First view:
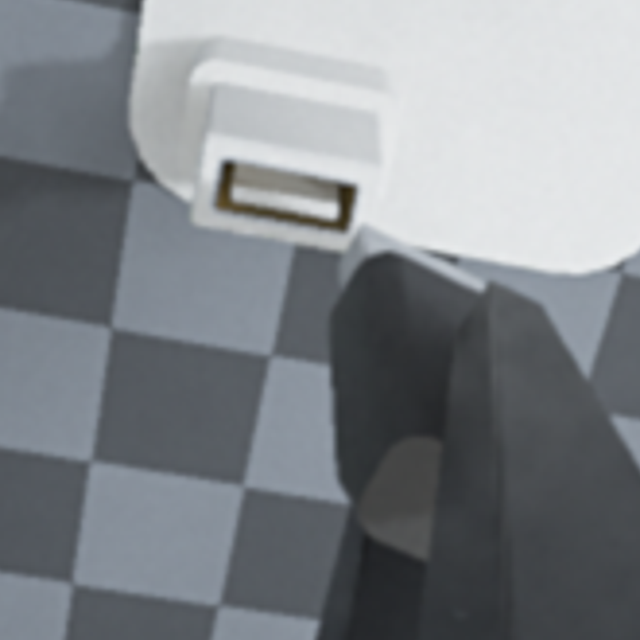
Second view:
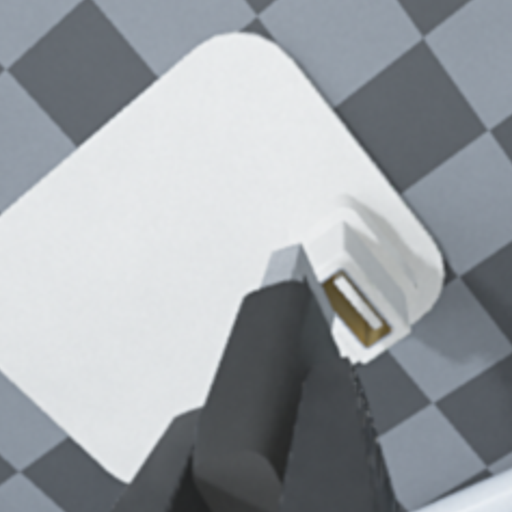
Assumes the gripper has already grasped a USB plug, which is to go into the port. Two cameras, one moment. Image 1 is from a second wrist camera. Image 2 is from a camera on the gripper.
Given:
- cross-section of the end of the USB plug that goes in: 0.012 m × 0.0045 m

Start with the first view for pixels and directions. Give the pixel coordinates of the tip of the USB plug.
[411, 272]

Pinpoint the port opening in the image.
[286, 197]

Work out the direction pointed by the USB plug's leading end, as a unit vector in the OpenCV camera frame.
[-0.06, -0.44, 0.90]

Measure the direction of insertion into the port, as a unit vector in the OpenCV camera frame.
[-0.04, -0.54, 0.84]

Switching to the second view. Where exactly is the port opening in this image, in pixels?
[354, 309]

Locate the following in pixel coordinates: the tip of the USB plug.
[303, 284]

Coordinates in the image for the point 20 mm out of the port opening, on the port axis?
[356, 375]

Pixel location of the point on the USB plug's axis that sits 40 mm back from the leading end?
[254, 476]

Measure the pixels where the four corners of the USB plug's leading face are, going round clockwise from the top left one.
[270, 251], [301, 240], [336, 317], [305, 326]

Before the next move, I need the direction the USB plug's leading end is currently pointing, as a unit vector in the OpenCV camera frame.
[0.11, -0.55, 0.83]

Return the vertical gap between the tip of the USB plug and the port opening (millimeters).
10.8 mm

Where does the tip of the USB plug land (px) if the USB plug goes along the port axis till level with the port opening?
[306, 253]

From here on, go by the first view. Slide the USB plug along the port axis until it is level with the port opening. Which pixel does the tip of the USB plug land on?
[406, 218]

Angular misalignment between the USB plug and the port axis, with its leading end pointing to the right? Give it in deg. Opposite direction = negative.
-1

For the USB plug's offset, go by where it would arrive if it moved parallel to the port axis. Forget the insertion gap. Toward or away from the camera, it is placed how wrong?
Too far away from the camera

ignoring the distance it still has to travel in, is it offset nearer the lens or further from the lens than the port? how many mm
further from the lens, 2.3 mm

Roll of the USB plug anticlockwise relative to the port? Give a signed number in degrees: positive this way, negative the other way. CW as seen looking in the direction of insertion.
-16

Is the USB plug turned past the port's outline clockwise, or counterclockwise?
clockwise

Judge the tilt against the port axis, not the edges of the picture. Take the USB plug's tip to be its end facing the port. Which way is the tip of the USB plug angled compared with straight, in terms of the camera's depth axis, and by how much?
Away from the camera, 7°

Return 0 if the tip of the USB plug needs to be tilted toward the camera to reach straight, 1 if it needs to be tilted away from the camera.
0

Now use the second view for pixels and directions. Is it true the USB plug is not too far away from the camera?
Yes

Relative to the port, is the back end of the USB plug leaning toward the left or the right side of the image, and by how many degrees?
Toward the left side, 5 degrees

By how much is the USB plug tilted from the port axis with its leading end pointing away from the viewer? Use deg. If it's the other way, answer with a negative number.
-5

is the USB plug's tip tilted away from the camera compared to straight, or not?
no

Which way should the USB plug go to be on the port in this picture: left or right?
right
